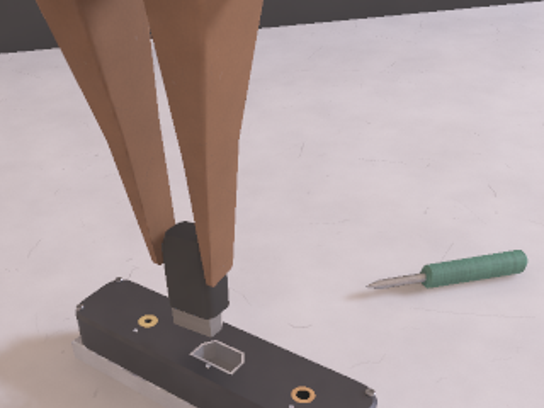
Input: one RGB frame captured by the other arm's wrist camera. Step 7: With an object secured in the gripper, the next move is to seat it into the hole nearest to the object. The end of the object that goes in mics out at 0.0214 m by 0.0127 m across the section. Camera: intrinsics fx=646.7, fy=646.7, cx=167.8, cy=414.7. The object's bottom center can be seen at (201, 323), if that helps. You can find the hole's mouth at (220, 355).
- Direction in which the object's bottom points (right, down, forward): [0.12, 0.74, 0.66]
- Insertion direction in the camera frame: [0.07, 0.69, 0.72]
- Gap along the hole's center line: 14.8 mm
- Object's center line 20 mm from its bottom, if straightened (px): (199, 286)
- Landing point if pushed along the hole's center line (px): (202, 348)
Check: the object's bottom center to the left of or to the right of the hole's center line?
Left
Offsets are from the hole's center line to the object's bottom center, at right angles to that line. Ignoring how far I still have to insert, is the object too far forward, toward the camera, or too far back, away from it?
It's too far back.
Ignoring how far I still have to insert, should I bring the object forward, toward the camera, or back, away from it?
I should bring it forward.
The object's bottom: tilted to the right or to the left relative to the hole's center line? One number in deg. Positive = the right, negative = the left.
3
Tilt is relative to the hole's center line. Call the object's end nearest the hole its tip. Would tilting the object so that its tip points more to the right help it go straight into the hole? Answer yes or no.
no
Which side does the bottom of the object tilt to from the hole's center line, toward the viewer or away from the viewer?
Toward
